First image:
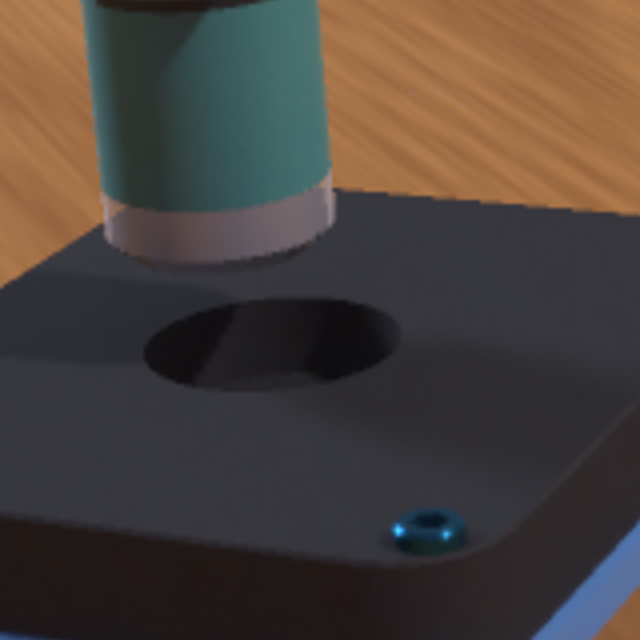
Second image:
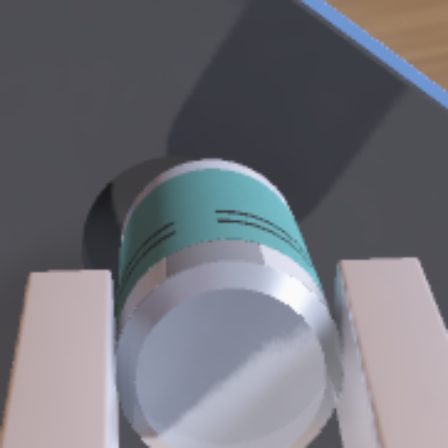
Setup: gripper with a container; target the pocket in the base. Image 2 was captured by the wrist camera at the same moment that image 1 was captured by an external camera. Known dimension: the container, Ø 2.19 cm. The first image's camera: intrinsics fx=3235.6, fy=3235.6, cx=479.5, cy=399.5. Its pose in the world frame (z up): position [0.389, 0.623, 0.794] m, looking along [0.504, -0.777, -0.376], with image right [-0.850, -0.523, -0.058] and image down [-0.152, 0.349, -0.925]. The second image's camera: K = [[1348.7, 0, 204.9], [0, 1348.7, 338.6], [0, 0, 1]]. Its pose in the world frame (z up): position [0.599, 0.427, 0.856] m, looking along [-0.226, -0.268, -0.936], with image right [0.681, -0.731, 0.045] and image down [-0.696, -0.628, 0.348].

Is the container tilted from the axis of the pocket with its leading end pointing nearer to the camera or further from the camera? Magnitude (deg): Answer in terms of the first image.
0 degrees
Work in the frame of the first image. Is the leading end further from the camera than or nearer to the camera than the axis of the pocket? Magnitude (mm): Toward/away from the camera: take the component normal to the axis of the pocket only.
3.6 mm further
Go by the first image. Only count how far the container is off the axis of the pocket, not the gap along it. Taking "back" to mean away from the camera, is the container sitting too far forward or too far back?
too far back
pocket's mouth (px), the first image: (273, 342)
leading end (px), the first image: (222, 242)
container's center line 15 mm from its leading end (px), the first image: (208, 92)
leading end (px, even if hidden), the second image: (208, 241)
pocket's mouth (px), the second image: (175, 248)
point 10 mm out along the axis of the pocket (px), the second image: (177, 271)
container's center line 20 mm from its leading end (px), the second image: (216, 292)
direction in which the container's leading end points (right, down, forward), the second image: [-0.04, -0.35, 0.94]
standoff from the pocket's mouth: 9.4 mm
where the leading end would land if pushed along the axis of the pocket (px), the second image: (205, 222)
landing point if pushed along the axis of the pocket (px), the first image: (230, 333)
